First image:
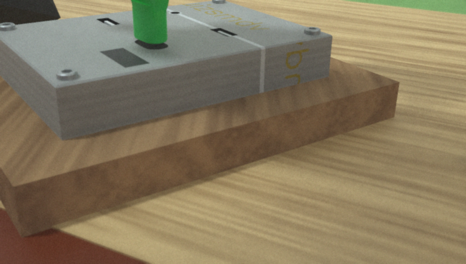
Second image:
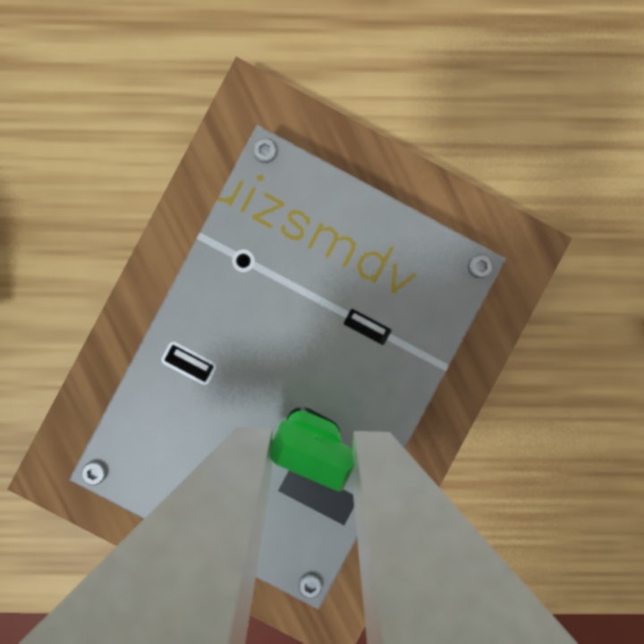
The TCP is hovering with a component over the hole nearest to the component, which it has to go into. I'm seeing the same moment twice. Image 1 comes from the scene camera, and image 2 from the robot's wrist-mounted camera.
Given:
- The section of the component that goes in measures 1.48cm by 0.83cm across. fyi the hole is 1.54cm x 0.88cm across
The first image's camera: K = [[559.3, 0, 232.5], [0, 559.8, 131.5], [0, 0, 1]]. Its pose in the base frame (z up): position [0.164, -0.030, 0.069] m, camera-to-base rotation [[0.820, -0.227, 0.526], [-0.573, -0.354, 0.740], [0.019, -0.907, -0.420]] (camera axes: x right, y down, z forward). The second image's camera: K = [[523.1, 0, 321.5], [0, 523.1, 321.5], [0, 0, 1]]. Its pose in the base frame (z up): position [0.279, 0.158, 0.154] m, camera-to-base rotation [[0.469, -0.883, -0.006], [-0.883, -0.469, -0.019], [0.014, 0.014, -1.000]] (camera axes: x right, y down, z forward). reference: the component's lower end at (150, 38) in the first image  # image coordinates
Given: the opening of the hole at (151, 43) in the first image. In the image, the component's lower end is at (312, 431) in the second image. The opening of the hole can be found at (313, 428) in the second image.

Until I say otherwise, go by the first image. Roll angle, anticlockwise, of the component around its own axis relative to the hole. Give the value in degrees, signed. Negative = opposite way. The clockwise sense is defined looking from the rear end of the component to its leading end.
4.6

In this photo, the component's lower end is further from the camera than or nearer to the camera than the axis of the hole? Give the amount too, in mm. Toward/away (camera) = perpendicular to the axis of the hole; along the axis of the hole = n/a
Nearer, 0.1 mm

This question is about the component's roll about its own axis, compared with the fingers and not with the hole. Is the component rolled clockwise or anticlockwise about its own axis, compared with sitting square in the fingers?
Clockwise
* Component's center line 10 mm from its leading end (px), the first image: (149, 10)
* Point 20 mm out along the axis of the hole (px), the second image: (313, 447)
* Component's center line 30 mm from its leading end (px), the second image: (311, 463)
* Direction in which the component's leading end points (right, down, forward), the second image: [-0.01, -0.01, 1.00]
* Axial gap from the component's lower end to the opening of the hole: 1.9 mm
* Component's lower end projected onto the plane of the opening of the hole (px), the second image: (312, 429)
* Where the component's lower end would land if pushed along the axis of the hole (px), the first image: (150, 43)

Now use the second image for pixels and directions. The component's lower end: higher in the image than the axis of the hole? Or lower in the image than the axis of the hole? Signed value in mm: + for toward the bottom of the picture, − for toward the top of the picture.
0.2
